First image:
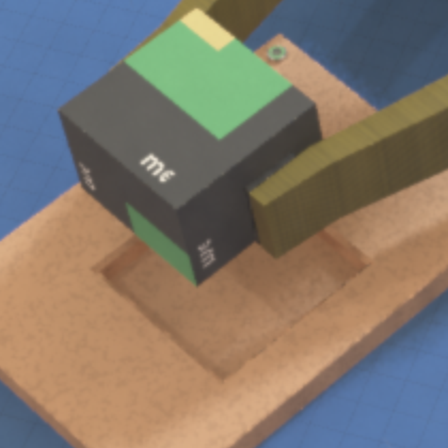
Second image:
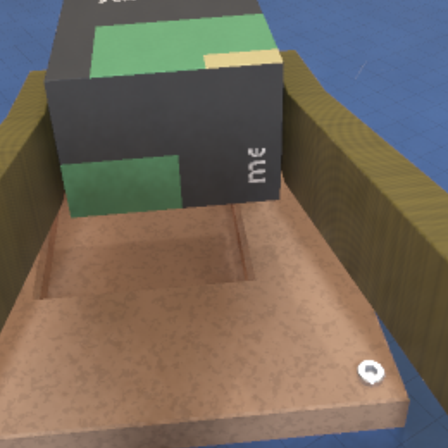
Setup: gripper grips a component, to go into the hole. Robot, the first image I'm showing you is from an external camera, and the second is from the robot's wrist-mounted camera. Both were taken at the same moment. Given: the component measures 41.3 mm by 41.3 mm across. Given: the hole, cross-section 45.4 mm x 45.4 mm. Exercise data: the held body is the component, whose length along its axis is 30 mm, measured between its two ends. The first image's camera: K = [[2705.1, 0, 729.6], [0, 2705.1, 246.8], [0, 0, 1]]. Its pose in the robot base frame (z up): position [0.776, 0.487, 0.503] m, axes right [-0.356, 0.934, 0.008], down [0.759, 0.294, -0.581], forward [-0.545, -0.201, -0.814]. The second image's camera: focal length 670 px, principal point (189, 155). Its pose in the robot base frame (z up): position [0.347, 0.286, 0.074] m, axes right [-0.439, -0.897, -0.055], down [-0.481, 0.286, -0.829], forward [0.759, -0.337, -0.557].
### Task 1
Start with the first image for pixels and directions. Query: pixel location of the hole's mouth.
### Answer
(232, 265)
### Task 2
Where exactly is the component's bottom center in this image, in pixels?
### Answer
(206, 185)
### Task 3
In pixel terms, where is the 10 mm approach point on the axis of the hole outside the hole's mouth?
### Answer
(226, 240)
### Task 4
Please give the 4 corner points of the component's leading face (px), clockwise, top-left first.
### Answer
(81, 188), (215, 89), (331, 182), (197, 287)
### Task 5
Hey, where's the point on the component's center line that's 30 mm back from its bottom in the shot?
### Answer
(186, 106)
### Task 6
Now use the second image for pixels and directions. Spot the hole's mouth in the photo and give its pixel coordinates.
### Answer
(142, 219)
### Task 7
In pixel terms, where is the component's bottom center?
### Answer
(171, 151)
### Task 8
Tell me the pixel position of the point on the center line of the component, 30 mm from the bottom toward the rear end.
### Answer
(160, 25)
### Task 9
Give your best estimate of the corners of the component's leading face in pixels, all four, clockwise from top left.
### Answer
(83, 112), (249, 99), (280, 200), (70, 218)
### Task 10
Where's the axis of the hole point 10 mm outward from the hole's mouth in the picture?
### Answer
(138, 186)
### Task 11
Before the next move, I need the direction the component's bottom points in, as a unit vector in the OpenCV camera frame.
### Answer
[0.06, 0.83, 0.56]
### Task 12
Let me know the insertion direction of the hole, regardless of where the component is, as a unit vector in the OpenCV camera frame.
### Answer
[0.06, 0.83, 0.56]
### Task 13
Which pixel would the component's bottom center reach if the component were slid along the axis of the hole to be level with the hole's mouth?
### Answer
(177, 224)
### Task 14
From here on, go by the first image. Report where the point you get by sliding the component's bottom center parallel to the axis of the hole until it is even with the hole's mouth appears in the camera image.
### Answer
(219, 238)
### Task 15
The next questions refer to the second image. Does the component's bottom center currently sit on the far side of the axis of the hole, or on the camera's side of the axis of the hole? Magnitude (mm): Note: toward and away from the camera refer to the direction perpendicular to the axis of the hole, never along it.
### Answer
Camera's side, 3.5 mm
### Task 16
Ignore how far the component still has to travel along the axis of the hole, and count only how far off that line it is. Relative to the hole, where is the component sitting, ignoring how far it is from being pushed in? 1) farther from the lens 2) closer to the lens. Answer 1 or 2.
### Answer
2
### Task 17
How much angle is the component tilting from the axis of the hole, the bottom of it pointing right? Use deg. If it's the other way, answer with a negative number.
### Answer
0
